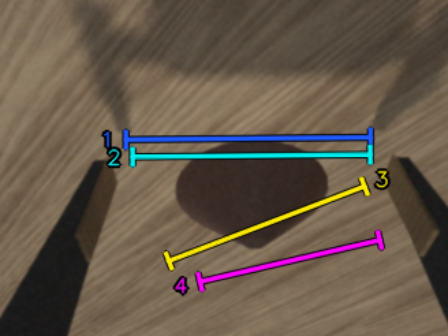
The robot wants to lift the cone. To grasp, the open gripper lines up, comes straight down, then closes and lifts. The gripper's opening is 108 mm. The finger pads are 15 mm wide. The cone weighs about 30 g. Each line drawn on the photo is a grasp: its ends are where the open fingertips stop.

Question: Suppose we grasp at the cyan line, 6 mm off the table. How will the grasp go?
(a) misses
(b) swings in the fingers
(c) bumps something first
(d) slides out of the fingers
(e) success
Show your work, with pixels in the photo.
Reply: Open fingertips: (132, 156) and (370, 154)
Way in: clear.
The fingers overlap it by 3 mm from their tips.
They meet a corner or a slope.
That's too steep for friction to hold.
Answer: d
